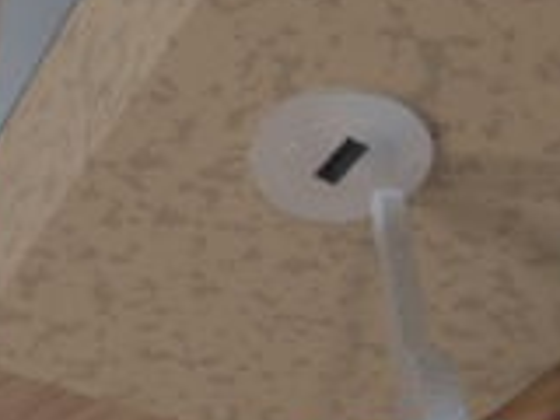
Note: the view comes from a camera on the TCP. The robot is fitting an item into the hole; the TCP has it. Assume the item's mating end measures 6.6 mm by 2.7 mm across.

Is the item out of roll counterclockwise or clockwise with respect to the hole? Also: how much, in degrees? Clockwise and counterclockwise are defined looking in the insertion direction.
28° counterclockwise

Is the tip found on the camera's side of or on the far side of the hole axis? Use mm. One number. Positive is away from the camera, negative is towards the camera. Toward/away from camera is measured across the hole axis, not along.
3.7

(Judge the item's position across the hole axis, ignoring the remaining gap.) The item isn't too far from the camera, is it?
Yes, it is.

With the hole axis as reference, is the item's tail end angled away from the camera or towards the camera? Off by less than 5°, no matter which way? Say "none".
none

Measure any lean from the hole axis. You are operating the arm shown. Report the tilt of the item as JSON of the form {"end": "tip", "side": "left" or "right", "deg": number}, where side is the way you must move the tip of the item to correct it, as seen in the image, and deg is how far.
{"end": "tip", "side": "right", "deg": 2}

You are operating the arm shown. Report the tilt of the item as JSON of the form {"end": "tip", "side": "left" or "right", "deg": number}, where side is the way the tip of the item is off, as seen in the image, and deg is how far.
{"end": "tip", "side": "left", "deg": 2}
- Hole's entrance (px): [341, 161]
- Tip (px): [384, 196]
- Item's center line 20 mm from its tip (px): [407, 333]
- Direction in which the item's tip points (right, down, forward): [-0.02, -0.78, 0.62]
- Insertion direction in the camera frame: [0.00, -0.80, 0.60]
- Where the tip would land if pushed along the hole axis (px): [382, 178]
